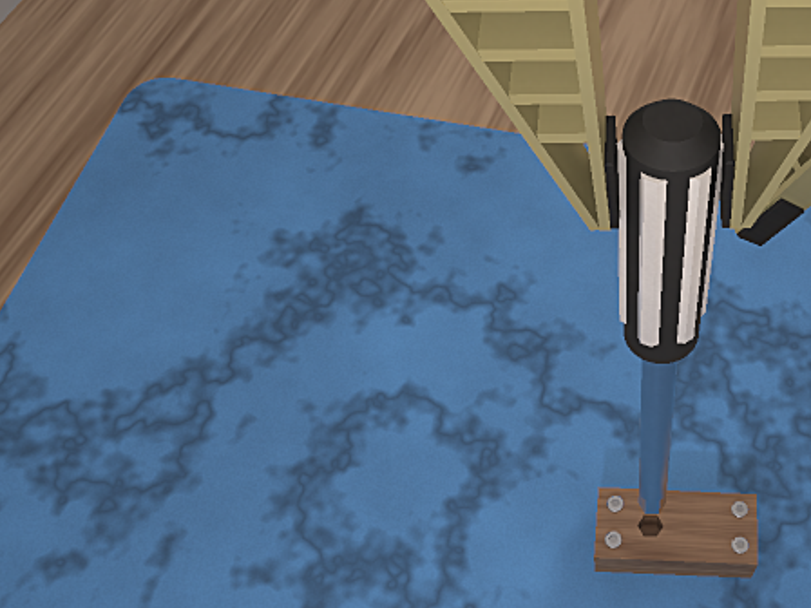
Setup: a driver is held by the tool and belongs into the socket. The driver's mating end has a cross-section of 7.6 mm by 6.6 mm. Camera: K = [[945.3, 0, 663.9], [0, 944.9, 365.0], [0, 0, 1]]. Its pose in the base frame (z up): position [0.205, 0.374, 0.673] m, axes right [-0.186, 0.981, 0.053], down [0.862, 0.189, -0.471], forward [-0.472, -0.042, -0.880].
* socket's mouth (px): [650, 525]
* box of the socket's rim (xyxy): [638, 514, 662, 536]
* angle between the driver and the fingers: 3 deg
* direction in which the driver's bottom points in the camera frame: [-0.03, 0.53, 0.85]
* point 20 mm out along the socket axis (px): [653, 503]
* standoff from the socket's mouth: 27.9 mm
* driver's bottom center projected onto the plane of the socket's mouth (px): [648, 535]
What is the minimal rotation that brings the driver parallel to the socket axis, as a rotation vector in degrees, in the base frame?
[-2, 3, 0]
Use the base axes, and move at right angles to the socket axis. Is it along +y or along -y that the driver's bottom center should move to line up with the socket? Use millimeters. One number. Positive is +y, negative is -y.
0.1
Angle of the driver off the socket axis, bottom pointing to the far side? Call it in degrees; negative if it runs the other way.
-3
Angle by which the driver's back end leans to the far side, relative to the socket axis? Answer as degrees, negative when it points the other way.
3
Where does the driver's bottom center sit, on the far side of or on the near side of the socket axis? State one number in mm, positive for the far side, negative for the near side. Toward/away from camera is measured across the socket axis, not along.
-3.1
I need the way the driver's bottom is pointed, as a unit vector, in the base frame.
[0.06, 0.03, -1.00]
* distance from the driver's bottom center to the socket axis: 3.1 mm
